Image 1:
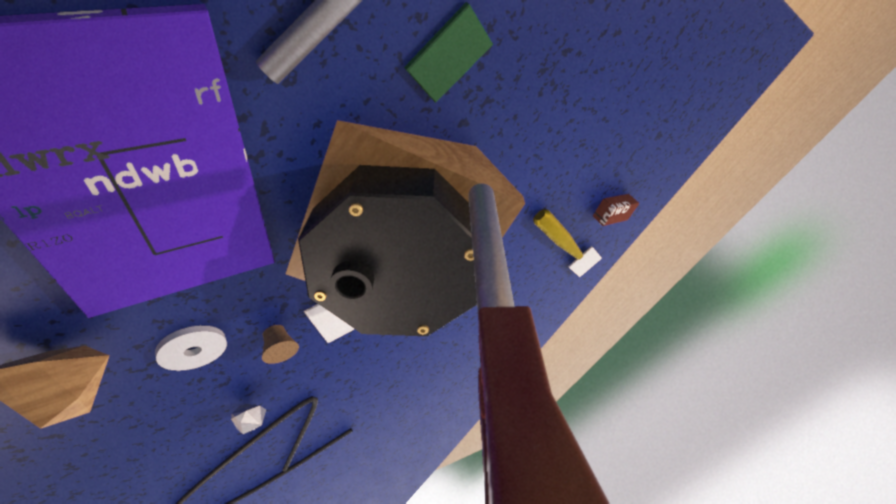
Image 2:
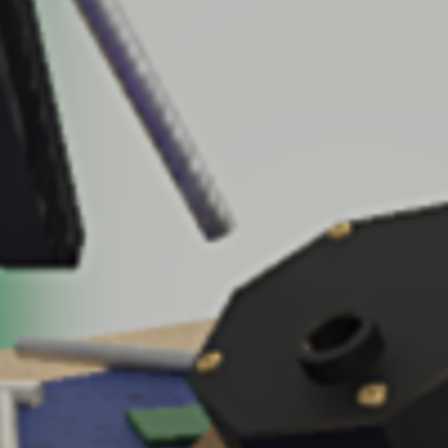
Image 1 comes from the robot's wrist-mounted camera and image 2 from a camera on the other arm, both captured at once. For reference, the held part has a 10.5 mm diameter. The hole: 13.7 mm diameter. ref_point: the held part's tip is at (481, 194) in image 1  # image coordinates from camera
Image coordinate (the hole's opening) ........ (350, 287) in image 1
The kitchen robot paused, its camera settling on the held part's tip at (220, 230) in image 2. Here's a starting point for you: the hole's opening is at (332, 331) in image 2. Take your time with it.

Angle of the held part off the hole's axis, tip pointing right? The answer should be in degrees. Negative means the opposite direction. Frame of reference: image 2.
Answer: 1

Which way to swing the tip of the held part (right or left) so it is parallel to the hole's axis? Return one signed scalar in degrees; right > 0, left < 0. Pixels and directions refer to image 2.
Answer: -1

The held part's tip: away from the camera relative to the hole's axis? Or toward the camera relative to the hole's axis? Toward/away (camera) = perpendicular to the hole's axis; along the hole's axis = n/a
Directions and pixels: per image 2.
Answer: away

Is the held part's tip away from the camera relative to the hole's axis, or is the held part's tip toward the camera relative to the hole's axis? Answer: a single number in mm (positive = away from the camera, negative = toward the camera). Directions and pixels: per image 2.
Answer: 77

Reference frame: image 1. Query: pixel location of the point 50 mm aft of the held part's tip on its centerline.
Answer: (490, 269)

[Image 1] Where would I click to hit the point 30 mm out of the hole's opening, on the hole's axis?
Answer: (337, 333)

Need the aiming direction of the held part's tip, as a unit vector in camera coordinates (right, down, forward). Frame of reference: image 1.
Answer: [0.00, -0.58, 0.82]

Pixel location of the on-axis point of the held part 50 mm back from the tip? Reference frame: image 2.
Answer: (137, 78)

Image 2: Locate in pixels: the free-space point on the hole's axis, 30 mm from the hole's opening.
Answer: (281, 227)

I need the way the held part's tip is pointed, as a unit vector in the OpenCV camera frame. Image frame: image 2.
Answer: [0.38, 0.75, 0.54]

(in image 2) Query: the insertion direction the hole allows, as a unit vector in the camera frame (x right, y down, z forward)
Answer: [0.37, 0.75, 0.55]

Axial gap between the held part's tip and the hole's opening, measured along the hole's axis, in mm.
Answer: 0 mm

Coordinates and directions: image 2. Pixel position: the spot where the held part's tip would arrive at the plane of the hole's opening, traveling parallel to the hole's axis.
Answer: (221, 231)

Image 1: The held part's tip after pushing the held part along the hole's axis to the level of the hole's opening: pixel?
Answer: (481, 194)
